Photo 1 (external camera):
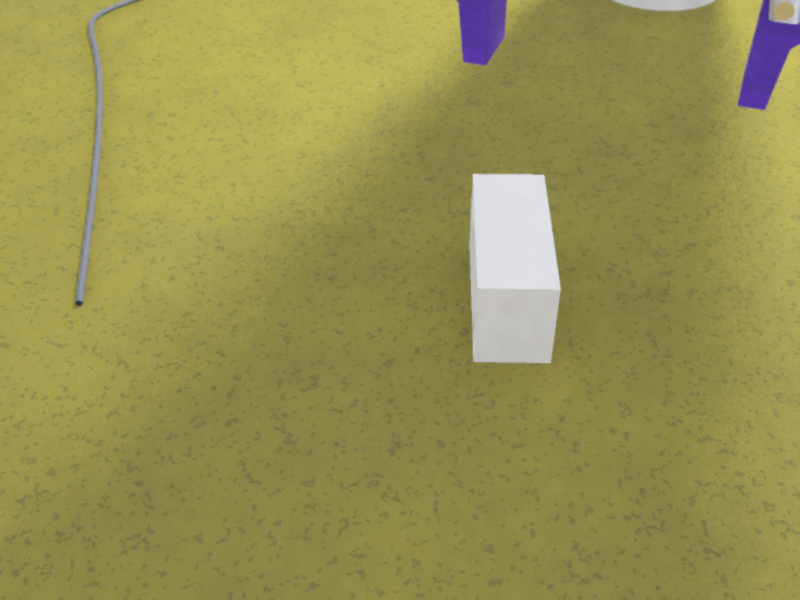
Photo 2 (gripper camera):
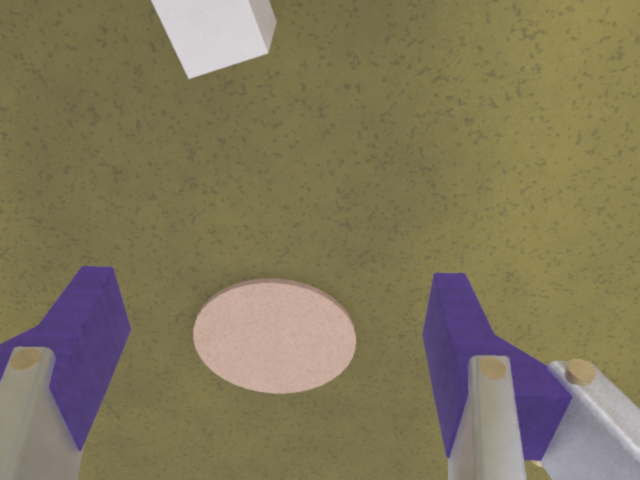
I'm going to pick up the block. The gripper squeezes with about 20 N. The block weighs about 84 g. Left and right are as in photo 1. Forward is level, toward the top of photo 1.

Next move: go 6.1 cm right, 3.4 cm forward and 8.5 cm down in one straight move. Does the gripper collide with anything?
No
